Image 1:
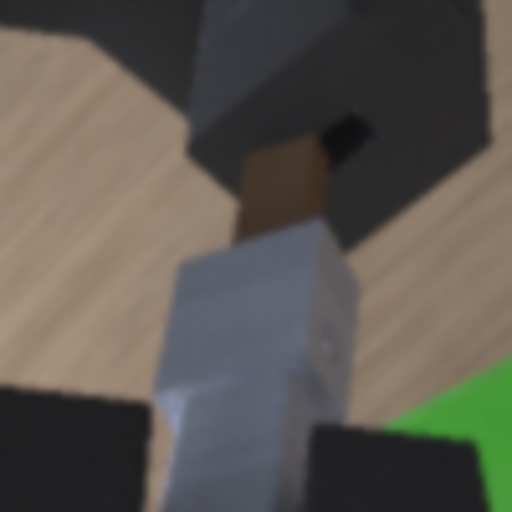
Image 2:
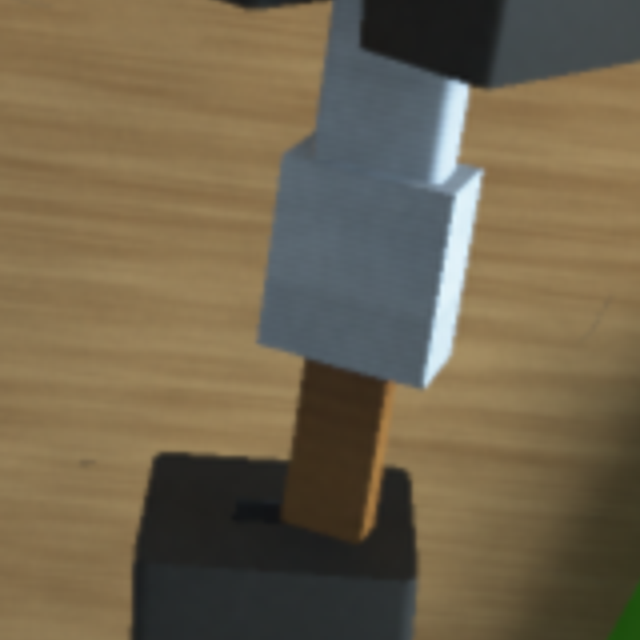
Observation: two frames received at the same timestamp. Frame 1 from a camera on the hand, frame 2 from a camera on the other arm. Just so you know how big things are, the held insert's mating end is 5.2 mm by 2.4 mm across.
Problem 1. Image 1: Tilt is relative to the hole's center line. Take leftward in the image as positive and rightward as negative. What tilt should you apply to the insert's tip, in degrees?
3°

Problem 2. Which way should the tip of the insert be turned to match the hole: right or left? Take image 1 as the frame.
Left

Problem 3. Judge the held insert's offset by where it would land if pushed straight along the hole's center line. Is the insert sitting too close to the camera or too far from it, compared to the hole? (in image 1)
Too far

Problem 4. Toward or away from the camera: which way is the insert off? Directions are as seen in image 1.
Away from the camera

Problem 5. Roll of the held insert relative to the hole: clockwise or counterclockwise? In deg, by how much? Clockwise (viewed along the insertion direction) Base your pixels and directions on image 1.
Clockwise, 19°

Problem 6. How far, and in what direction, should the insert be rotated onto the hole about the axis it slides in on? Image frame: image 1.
19 degrees counterclockwise

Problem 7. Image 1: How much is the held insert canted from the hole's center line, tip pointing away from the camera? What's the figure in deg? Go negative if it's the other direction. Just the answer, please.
-3

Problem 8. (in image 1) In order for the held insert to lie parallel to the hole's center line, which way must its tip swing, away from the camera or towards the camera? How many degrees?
Away, 3°
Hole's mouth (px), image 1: (337, 145)
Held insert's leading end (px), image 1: (288, 157)
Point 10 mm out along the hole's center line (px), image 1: (333, 235)
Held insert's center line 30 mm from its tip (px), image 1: (236, 486)
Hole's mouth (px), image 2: (278, 512)
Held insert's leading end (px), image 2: (326, 524)
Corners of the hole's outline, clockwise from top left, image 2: (236, 499), (322, 504), (321, 525), (234, 519)
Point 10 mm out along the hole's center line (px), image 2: (287, 367)
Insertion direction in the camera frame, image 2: [-0.04, 0.95, 0.32]
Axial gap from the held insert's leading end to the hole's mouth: 0.0004 m
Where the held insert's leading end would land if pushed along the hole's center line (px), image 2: (326, 529)
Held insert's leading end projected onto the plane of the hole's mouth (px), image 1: (288, 154)
